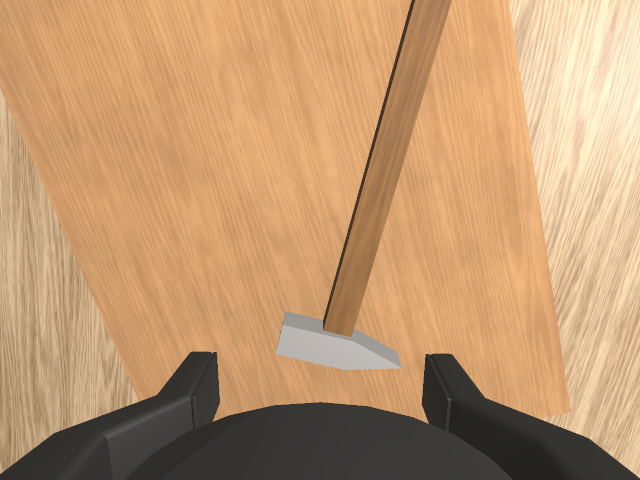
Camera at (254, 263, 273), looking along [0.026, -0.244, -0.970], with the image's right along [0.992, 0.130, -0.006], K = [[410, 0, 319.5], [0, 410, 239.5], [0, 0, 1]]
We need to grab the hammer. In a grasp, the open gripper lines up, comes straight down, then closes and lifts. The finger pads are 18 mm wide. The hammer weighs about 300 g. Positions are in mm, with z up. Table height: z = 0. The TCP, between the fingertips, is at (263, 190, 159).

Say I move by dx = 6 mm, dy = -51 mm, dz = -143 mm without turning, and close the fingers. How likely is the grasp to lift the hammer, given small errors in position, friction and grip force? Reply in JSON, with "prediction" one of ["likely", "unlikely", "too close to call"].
{"prediction": "too close to call"}

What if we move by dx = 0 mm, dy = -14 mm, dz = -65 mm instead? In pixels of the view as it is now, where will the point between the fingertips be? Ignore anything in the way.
(317, 325)

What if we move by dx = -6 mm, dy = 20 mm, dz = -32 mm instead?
(311, 279)
